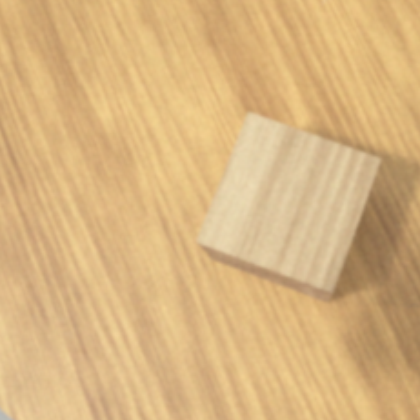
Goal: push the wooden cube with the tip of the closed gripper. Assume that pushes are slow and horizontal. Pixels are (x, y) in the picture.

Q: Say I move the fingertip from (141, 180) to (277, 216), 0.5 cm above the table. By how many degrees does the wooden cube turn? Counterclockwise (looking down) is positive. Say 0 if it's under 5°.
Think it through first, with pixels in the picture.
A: In the picture, it goes mostly right.
The center of mass is at (290, 213). Projected to the push's height, it's at (290, 222).
The push's line passes through the center of mass.
Pushing right, through the center of mass, slides it with almost no turn.
Answer: 0
